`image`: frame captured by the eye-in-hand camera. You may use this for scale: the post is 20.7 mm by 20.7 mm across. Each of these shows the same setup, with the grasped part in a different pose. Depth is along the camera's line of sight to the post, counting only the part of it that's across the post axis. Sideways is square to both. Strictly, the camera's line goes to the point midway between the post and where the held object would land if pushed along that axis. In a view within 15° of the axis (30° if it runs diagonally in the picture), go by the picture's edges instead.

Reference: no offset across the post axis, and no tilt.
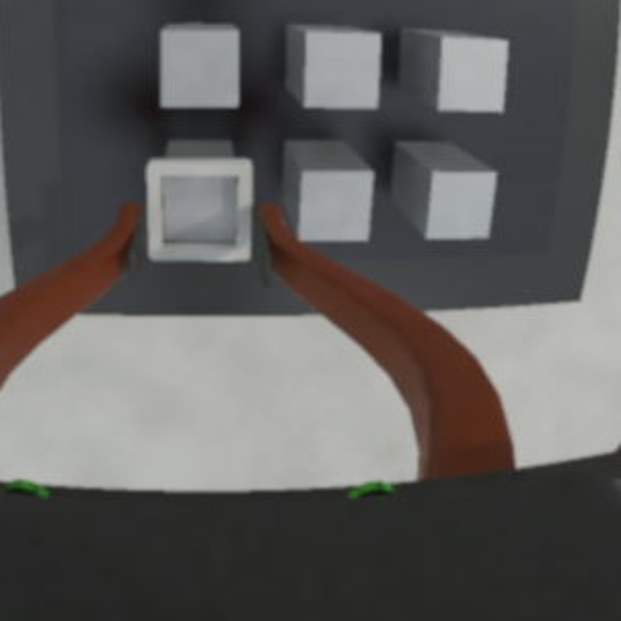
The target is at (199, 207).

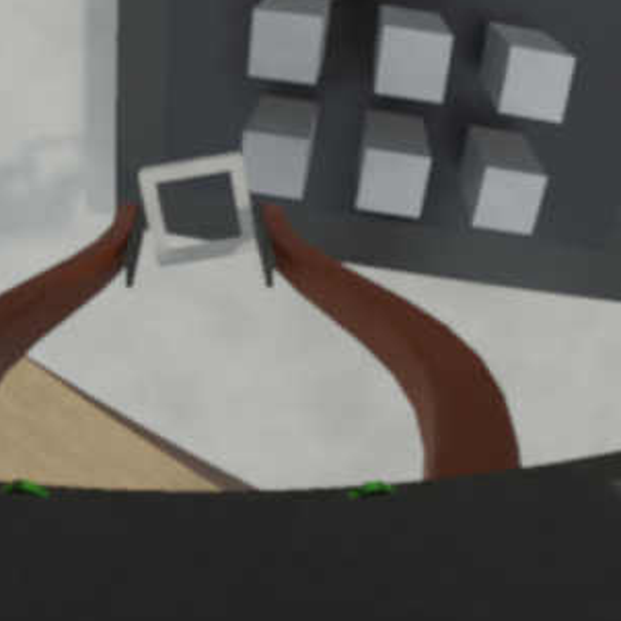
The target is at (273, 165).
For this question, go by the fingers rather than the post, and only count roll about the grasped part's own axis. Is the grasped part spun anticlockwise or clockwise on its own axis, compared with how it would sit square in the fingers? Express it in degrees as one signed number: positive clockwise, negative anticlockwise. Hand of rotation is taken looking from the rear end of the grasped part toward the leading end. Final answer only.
-10

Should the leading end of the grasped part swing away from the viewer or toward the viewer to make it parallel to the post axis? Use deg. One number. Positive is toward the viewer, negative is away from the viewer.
13

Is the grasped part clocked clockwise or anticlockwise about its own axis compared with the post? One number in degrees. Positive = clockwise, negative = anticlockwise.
-14

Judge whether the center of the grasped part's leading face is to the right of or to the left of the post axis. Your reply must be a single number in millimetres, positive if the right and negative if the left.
-14.8
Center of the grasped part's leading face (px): (198, 208)
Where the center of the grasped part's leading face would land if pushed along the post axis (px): (223, 163)

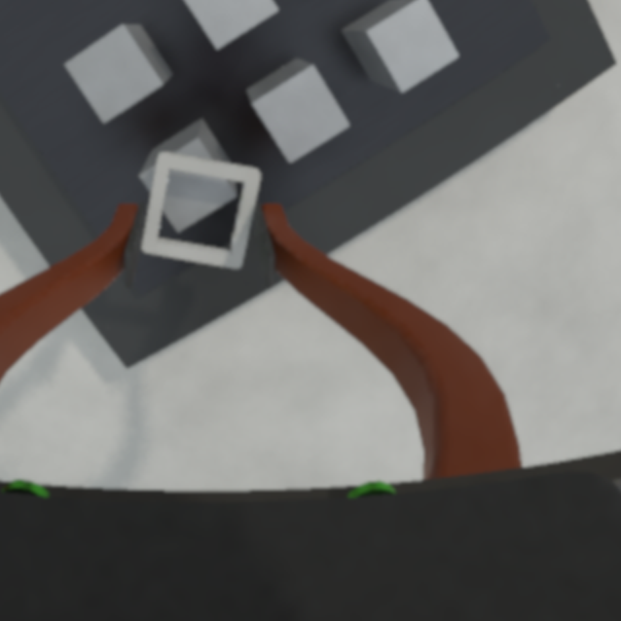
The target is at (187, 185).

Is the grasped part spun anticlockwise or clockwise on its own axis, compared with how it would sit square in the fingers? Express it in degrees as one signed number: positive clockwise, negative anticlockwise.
10

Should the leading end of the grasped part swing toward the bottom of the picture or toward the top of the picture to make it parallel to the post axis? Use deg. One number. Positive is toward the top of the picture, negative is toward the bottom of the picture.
2

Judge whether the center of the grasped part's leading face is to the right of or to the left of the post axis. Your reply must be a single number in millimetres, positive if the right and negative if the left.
4.0
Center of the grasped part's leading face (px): (200, 208)
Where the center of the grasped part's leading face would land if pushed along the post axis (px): (201, 200)

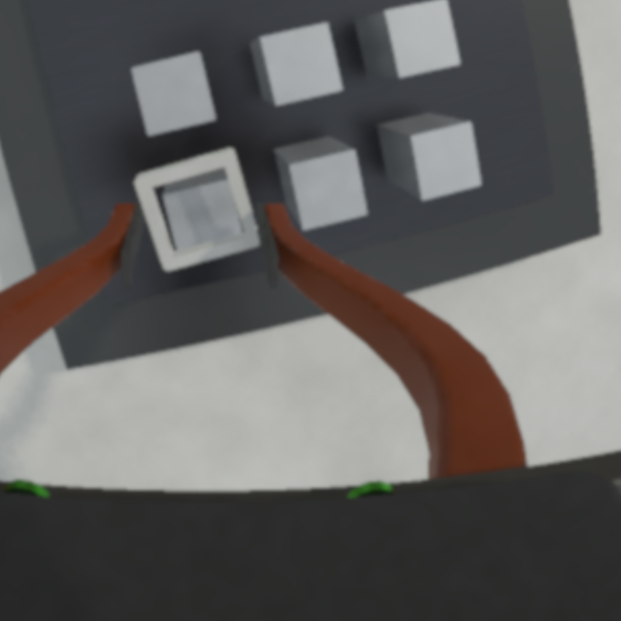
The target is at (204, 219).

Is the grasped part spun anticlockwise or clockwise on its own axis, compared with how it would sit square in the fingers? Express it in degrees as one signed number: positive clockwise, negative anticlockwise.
-17

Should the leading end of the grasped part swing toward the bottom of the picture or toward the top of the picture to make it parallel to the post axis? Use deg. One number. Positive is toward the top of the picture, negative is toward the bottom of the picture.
-6

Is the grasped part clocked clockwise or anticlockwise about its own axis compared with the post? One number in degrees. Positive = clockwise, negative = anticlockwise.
-3

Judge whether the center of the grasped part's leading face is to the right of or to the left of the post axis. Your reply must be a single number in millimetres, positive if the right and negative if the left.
-1.8
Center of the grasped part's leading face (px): (198, 208)
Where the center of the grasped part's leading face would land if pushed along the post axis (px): (198, 198)

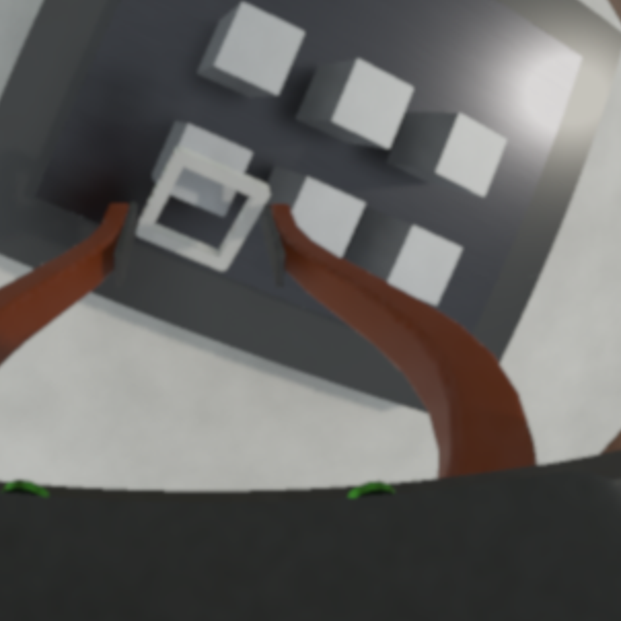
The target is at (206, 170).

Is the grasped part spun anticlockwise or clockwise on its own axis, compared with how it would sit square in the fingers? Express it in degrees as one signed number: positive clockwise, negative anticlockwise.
26

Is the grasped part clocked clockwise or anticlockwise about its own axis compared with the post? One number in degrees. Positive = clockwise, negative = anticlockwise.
1

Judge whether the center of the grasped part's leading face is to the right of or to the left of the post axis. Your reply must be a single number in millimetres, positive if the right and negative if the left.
-2.3
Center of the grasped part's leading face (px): (201, 206)
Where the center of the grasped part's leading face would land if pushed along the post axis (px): (198, 203)

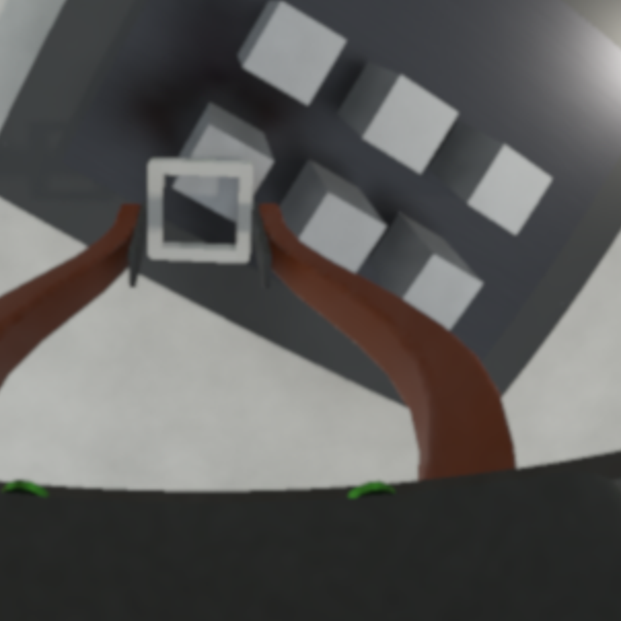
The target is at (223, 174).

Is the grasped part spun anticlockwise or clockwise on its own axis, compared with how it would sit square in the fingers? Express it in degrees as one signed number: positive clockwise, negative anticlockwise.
1

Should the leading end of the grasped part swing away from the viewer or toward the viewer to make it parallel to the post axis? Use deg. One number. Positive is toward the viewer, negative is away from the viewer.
1

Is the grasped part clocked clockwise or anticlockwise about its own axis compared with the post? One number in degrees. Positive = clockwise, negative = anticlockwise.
-28

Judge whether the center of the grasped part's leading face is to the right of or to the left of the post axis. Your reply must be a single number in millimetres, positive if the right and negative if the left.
-6.2
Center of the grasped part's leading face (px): (200, 208)
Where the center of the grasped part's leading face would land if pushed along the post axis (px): (200, 206)

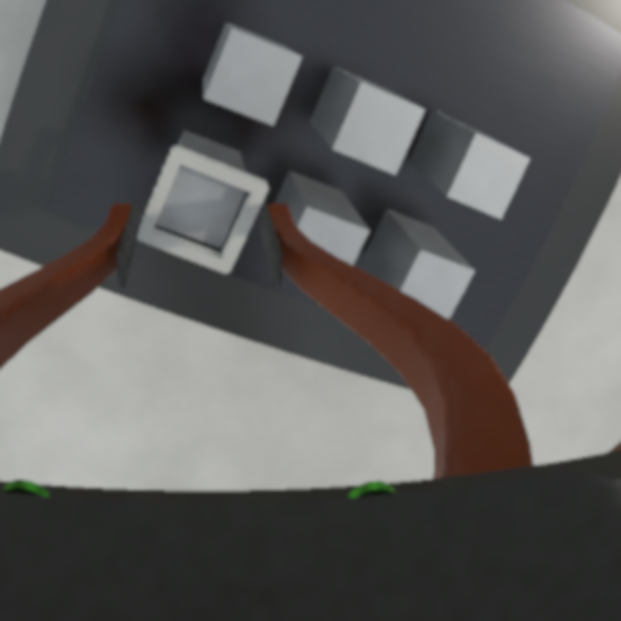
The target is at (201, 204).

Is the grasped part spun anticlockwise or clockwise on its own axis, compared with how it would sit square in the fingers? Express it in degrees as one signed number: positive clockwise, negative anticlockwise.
22

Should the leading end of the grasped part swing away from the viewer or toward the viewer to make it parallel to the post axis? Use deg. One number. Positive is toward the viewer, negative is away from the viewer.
0

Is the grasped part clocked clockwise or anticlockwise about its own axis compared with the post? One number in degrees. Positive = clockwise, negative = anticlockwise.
1

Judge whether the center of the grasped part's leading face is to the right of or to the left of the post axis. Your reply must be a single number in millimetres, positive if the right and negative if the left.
0.1
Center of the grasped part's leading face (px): (201, 208)
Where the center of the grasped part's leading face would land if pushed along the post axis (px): (201, 204)

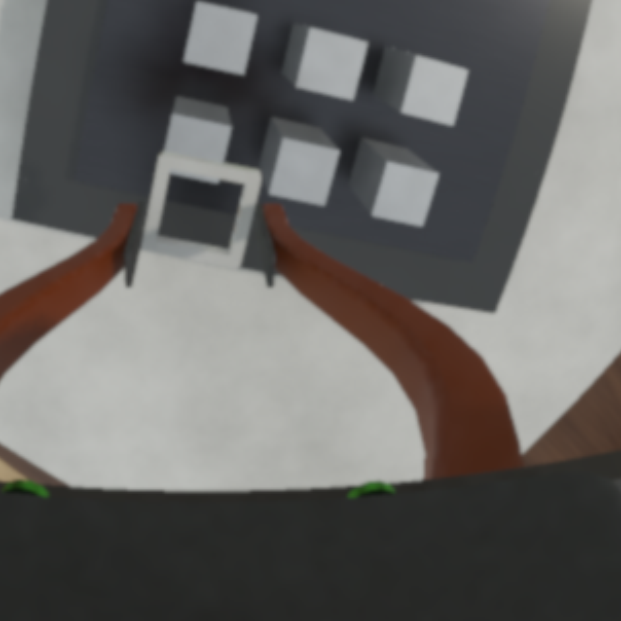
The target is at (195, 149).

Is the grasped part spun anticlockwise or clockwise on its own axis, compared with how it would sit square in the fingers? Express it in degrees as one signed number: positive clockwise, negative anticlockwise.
12

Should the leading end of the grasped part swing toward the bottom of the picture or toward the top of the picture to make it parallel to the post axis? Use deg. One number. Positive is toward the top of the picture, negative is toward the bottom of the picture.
0

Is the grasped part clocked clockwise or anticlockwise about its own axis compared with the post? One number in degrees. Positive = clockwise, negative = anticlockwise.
-1

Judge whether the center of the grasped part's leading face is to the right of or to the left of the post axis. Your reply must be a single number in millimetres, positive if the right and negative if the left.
1.7
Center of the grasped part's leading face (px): (200, 208)
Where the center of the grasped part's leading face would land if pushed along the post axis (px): (200, 166)
